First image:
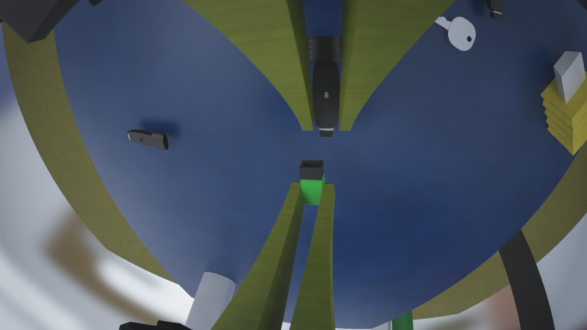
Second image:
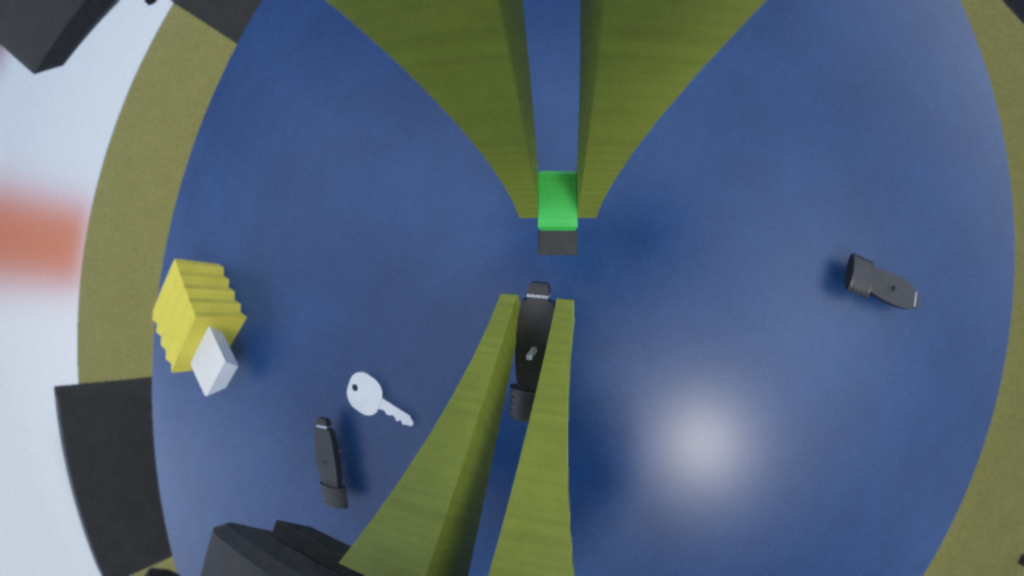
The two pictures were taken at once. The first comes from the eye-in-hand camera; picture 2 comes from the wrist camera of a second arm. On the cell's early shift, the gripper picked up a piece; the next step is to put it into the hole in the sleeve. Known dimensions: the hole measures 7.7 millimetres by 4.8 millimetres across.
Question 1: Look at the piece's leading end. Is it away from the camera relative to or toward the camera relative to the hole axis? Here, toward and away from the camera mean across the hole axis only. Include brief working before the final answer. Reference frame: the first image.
The first image: tip at [326, 136], hole at [311, 163]
The second image: tip at [539, 282], hole at [557, 254]
Let g be the gap along the axis, d the offset away from the first image's camera, and s the offset to the right in the first image
s ≈ 8.6 mm
In the first image it looks 13.7 mm out along the axis: 0.87 g + 0.5 d - 0.02 s = 13.7
In the second image it looks 9.0 mm out along the axis: 1.0 g + 0.01 d = 9.0
Solving: g = 8.9 mm, d = 12.3 mm
So: Away
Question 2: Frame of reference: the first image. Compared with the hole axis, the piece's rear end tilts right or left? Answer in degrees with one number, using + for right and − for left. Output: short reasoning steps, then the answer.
Tip at [326, 136]
50 mm back along its center line: [324, 38]
If it were straight, that would be at [317, 37]
The difference has a component of 7.2 px right
At about 2.13 px/mm, that's 7.2 / 2.13 = 3.4 mm
Its rear end leans asin(3.4 / 50) = 4° that way, so its tip points left
So: 4
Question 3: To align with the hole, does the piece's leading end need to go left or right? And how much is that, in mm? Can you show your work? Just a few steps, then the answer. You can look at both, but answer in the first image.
Tip at [326, 136], hole at [311, 163]
Gap along the axis ≈ 8.9 mm
Pushed straight in, it lands at [327, 151]
Its miss has a component of 16.7 px right
Scale that way ≈ 1.94 px/mm
Offset = 16.7 / 1.94 = 8.6 mm
So: Left, 8.6 mm
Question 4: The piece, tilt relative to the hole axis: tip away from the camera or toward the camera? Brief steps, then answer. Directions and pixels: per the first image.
If it were straight, the piece would be seen about 67° from end-on
It's seen about 73° from end-on
Its rear end leans 73 - 67 = 6° away from the camera, so its tip points toward the camera
So: Toward
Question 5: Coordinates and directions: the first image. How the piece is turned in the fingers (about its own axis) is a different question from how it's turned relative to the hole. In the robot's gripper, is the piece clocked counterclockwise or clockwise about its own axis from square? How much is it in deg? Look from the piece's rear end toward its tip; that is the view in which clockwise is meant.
Can't tell exactly from this view: probably between 16° clockwise and 17° counterclockwise. A closer look or another angle would help.
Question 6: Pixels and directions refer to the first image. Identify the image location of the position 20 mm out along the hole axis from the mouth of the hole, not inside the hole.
[307, 125]
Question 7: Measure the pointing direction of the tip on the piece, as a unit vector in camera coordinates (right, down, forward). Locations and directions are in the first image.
[0.05, 0.91, 0.42]
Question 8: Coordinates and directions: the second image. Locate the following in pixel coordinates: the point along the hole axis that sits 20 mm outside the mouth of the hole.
[557, 323]
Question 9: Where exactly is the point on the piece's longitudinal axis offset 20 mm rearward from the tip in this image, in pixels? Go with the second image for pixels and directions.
[536, 340]
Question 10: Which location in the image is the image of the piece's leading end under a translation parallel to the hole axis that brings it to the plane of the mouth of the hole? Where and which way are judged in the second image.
[539, 255]
